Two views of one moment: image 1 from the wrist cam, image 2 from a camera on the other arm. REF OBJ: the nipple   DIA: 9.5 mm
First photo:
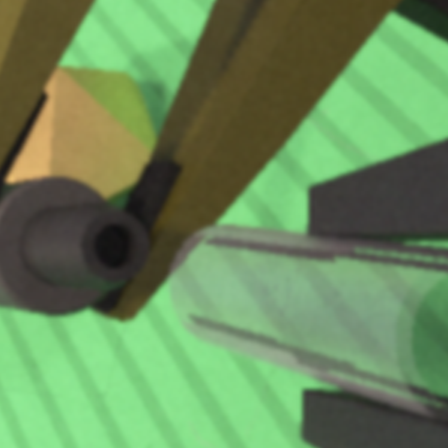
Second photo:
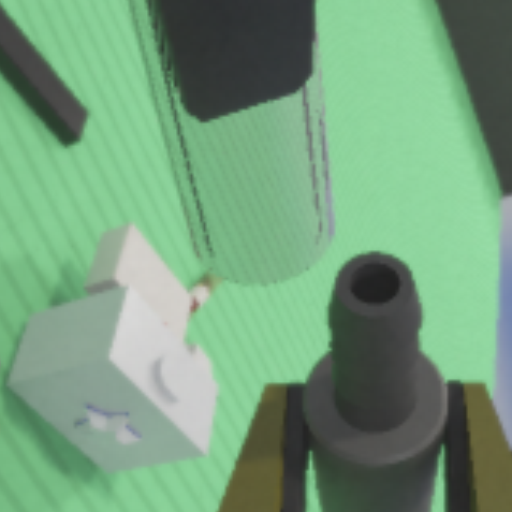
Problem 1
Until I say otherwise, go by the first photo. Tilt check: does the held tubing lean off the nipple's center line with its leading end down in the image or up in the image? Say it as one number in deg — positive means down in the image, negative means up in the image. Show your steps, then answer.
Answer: Leading end at x=227, y=285
30 mm back along its center line: x=372, y=317
If it were straight, that would be at x=372, y=297
The difference has a component of 20.0 px down in the image
At about 12.69 px/mm, that's 20.0 / 12.69 = 1.6 mm
Its back end leans asin(1.6 / 30) = 3° that way, so its leading end points up in the image
=> -3

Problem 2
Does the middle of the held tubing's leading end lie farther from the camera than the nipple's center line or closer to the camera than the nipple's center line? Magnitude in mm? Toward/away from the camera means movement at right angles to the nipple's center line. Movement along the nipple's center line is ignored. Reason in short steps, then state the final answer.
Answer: The first photo: leading end at x=227, y=285, nipple at x=115, y=246
The second photo: leading end at x=263, y=230, nipple at x=374, y=283
Let g be the gap along the axis, d the offset away from the first photo's camera, and s the offset downward in the first photo
s ≈ 3.4 mm
In the first photo it looks 10.9 mm out along the axis: 0.31 g + 0.95 d - 0.03 s = 10.9
In the second photo it looks 4.6 mm out along the axis: 0.58 g - 0.34 d + 0.74 s = 4.6
Solving: g = 8.7 mm, d = 8.7 mm
=> 8.7 mm farther
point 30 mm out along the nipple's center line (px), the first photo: x=225, y=247
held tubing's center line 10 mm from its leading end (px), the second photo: x=247, y=143
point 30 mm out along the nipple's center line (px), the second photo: x=372, y=22
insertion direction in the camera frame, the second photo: [0.01, 0.56, 0.83]
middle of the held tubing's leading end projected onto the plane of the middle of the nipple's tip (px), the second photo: x=273, y=289
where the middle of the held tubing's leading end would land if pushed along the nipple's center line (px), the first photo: x=195, y=283
